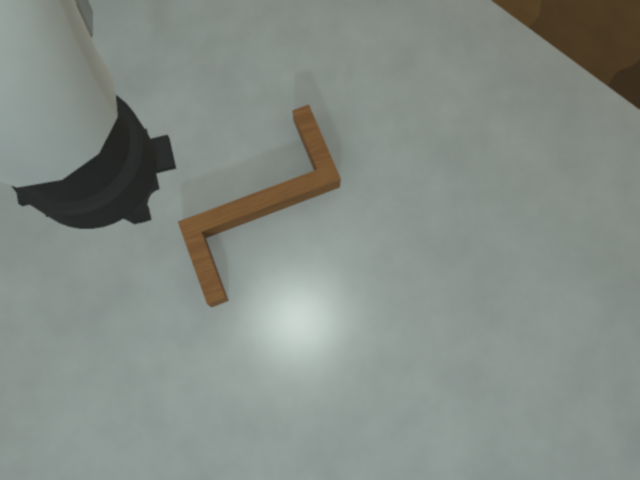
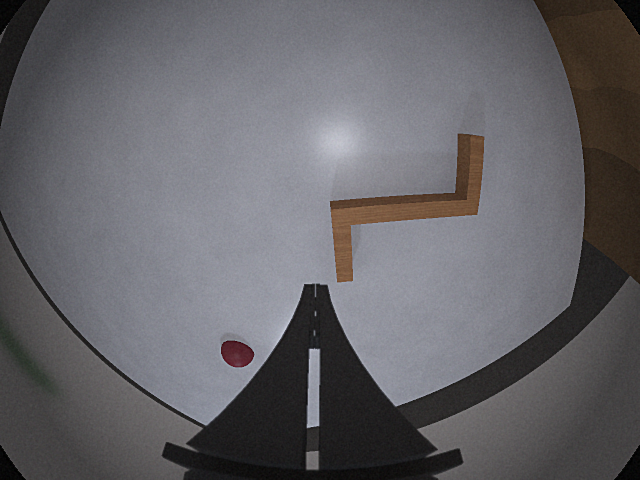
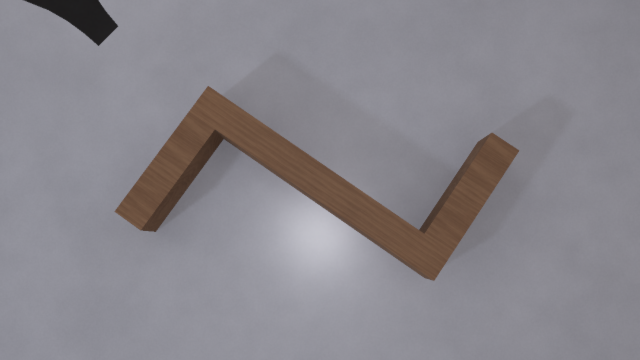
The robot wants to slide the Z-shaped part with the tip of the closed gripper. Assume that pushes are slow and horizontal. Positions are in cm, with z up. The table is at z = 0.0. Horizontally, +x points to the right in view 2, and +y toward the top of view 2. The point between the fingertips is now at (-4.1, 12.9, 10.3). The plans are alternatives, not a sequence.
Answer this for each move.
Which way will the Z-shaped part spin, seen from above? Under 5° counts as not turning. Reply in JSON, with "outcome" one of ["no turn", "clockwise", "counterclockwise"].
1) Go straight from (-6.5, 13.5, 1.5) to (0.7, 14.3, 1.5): {"outcome": "no turn"}
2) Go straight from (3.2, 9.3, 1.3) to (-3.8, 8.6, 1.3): {"outcome": "clockwise"}
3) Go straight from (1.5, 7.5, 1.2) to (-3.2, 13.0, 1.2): {"outcome": "clockwise"}
